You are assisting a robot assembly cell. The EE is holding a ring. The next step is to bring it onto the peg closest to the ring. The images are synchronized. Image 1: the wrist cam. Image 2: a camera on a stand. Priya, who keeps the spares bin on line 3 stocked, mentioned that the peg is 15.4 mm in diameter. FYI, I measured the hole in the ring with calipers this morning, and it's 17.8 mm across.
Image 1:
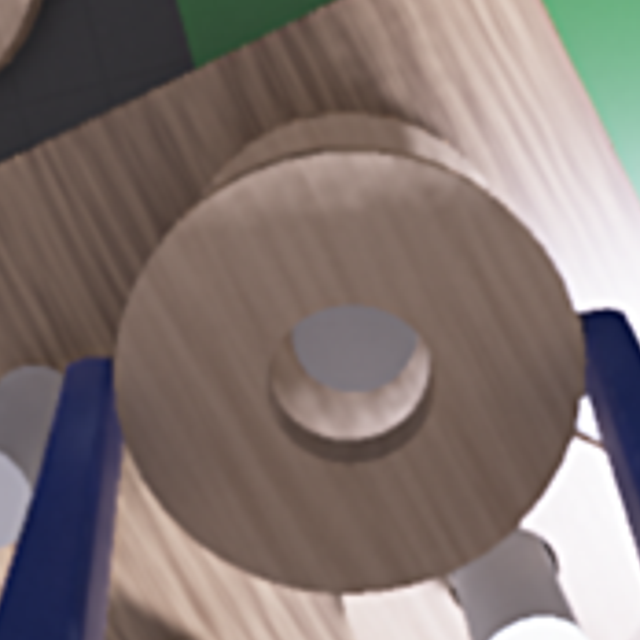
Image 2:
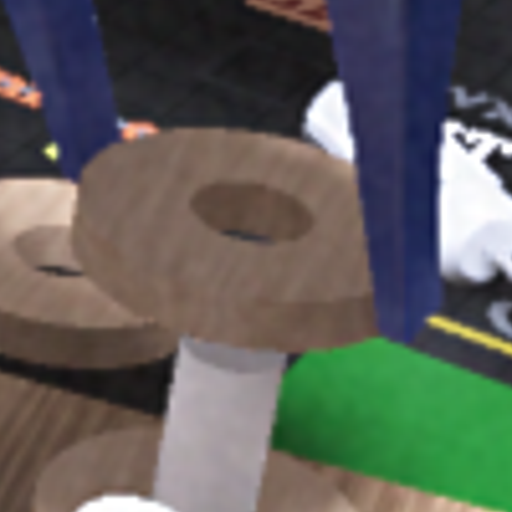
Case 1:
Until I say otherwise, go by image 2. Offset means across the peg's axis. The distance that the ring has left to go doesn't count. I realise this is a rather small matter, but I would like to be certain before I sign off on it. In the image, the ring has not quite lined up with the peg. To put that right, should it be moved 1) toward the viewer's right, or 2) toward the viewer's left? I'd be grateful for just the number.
1

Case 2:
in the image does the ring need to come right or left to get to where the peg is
right

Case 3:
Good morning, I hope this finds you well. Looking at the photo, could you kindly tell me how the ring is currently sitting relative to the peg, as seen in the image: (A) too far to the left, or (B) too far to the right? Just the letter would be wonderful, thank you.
A
